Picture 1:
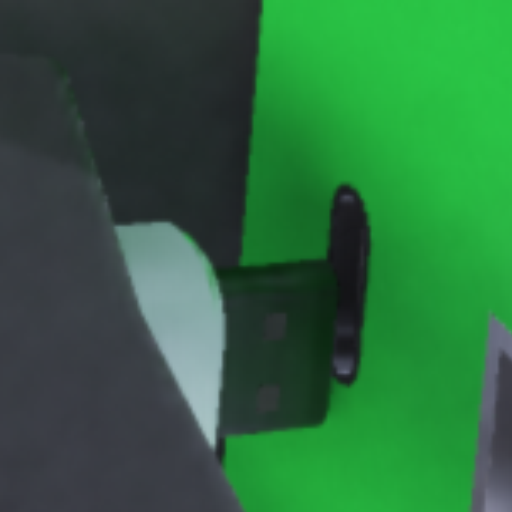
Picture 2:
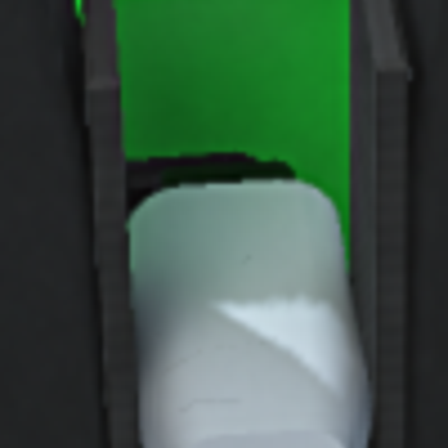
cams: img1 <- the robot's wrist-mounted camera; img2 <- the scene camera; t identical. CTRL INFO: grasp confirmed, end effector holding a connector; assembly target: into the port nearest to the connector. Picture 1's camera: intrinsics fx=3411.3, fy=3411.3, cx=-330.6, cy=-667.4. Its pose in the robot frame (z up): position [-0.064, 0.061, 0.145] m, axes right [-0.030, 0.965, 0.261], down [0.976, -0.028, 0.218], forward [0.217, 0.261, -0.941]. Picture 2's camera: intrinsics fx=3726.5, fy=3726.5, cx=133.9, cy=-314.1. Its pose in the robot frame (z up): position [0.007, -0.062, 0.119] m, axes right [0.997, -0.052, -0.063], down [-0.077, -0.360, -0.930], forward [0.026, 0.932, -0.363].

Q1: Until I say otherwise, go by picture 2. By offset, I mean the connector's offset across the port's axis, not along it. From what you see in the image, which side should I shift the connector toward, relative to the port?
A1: The left

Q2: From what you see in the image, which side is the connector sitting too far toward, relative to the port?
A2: The right

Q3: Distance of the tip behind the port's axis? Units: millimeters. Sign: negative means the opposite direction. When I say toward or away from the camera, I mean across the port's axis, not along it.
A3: -0.8

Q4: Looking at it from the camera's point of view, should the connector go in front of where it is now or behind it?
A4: behind

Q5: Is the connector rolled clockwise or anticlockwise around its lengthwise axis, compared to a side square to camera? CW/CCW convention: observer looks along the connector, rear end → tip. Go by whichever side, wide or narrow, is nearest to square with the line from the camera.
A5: clockwise

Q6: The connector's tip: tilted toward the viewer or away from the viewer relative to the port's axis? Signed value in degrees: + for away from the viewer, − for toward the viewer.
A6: 0

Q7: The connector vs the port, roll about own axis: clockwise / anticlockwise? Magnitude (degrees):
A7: 1° clockwise

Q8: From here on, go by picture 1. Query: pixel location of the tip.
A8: (325, 342)

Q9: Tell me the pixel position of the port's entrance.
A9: (346, 284)

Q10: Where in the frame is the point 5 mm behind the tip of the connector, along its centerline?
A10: (226, 352)

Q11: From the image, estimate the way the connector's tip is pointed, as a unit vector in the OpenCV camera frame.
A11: [0.96, -0.02, 0.26]

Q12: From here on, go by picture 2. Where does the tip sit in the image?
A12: (225, 179)

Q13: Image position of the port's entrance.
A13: (184, 185)

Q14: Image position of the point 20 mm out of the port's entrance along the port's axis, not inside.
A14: (204, 365)

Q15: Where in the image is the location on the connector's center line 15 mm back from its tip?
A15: (242, 312)

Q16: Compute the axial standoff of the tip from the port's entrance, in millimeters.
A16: 1.3

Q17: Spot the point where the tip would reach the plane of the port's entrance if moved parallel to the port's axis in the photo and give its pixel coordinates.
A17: (223, 169)

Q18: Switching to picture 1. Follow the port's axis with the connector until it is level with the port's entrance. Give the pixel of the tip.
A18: (350, 339)

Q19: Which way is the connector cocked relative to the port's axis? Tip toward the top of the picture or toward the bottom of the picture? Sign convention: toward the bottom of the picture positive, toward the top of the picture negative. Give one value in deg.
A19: 0
